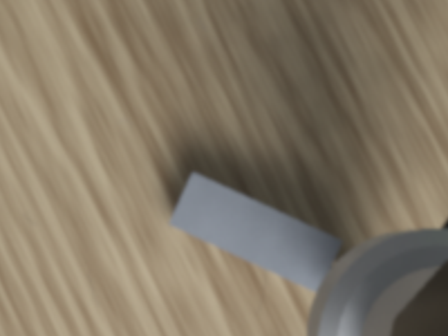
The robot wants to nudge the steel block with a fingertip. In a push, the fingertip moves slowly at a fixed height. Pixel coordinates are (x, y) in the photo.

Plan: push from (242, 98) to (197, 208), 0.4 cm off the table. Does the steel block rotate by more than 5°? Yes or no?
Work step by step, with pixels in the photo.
In the photo, it goes mostly down.
The center of mass is at (254, 232).
The push's line passes left of the center of mass.
Pushing down, left of the center of mass, turns it counterclockwise.
Answer: Yes
